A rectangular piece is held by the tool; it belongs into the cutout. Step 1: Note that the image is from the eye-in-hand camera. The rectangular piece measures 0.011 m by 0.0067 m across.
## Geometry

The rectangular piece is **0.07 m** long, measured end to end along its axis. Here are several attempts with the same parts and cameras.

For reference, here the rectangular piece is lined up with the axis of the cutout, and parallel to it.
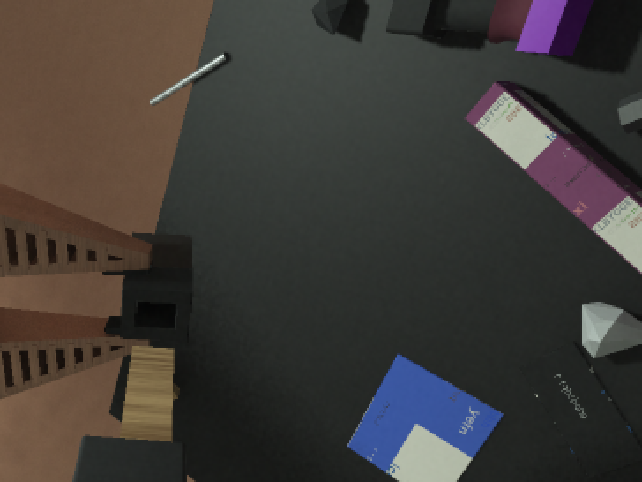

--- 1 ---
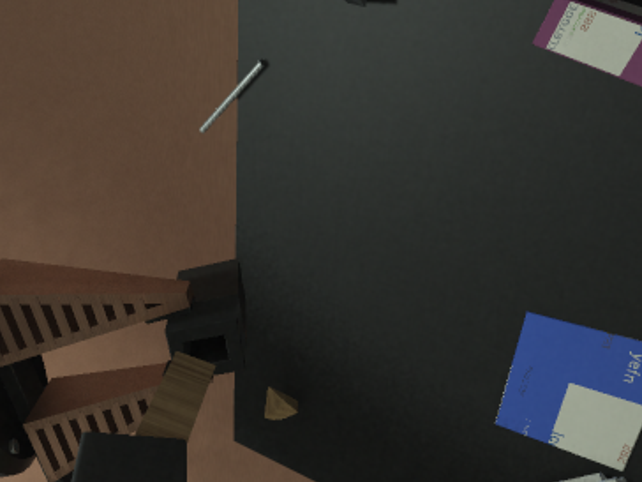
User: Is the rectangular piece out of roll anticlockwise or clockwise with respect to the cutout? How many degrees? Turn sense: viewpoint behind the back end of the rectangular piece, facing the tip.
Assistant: Clockwise, 30°
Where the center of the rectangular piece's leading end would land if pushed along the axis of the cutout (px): [196, 337]

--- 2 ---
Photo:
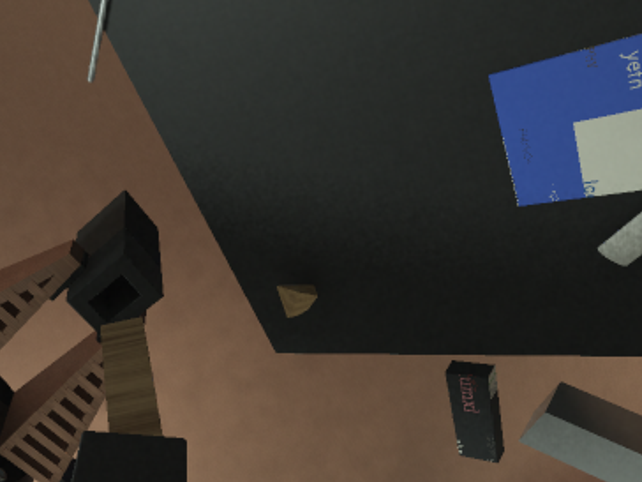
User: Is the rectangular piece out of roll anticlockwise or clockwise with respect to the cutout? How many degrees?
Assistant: Clockwise, 29°
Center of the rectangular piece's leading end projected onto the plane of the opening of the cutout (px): [123, 311]

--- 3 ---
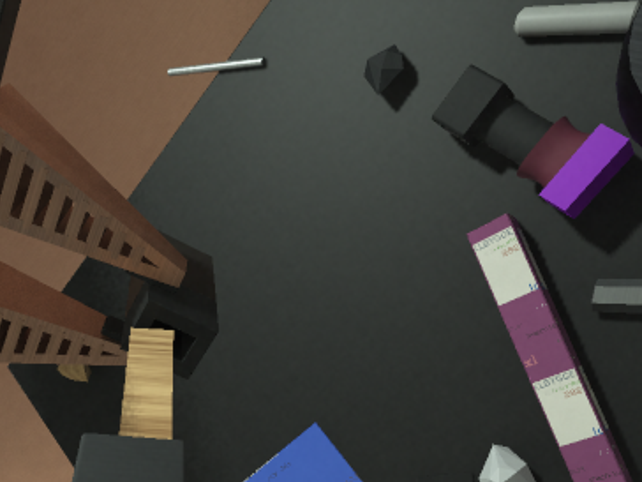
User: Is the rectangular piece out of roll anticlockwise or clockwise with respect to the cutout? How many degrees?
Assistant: Anticlockwise, 23°
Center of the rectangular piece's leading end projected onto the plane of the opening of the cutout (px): [151, 335]

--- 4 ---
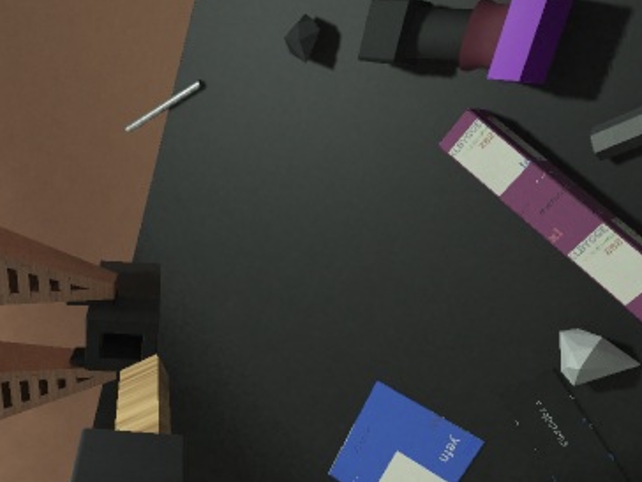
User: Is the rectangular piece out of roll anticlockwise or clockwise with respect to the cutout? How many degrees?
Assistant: Anticlockwise, 30°
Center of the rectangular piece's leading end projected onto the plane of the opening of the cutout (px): [145, 349]

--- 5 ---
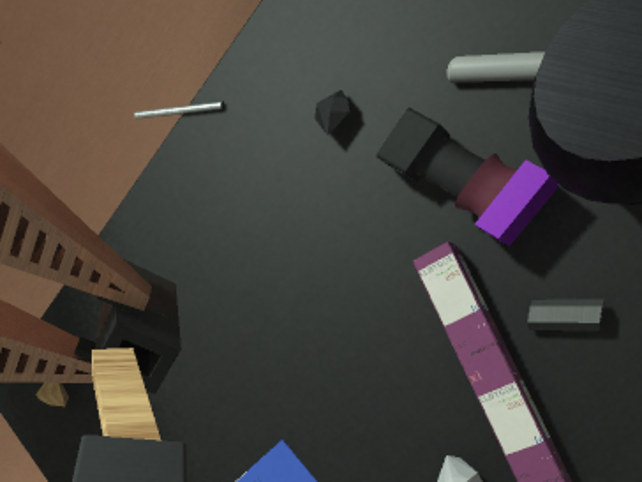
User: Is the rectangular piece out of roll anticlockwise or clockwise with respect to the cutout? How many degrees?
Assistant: Anticlockwise, 24°
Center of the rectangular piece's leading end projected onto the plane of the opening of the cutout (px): [114, 335]

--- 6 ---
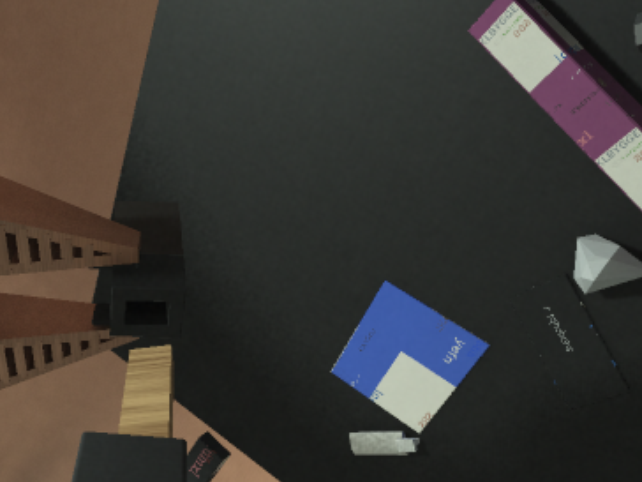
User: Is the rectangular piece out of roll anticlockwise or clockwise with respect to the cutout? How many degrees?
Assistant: Anticlockwise, 11°
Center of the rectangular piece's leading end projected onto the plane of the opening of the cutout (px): [150, 316]

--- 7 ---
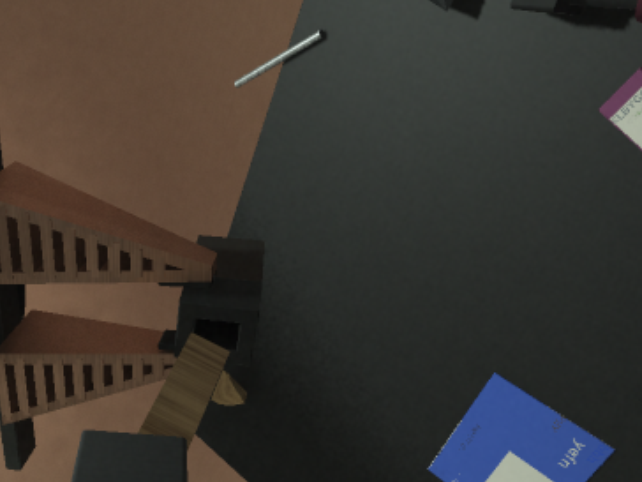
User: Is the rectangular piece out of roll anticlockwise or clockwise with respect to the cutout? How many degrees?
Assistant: Clockwise, 19°
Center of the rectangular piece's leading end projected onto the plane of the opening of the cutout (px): [207, 339]
